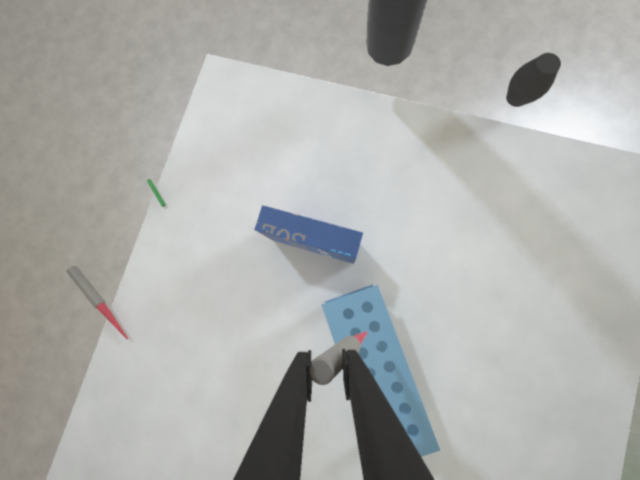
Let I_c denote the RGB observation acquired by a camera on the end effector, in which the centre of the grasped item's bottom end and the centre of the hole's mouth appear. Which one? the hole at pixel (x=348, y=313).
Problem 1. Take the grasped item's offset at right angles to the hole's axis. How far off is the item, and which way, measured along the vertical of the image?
9.2 mm toward the bottom
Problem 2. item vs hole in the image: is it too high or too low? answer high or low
low
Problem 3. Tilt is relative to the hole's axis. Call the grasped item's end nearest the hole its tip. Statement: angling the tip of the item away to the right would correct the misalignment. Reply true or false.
false
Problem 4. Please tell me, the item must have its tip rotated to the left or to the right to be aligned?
To the left.
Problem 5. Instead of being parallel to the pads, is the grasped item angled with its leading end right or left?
right
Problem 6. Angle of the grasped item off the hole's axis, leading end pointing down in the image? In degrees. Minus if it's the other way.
0
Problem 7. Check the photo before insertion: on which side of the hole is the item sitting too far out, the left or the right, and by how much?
The right, 12.4 mm
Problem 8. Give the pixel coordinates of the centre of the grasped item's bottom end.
[366, 332]
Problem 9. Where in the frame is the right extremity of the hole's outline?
[354, 313]
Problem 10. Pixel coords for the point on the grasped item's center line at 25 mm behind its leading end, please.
[359, 338]
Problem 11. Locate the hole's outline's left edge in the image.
[342, 313]
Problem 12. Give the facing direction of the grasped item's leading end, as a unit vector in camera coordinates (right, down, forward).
[0.32, 0.13, 0.94]
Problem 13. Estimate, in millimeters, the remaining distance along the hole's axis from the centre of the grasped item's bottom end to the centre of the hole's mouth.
Hard to tell when looking along the axis: probably 17 to 46 mm. A look from the side would settle it.
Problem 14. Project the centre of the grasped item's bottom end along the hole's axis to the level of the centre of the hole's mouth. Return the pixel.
[363, 324]
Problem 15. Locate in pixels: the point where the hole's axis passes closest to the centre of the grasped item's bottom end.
[349, 319]
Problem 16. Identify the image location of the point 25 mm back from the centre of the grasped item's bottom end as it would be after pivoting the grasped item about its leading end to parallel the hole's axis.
[369, 338]
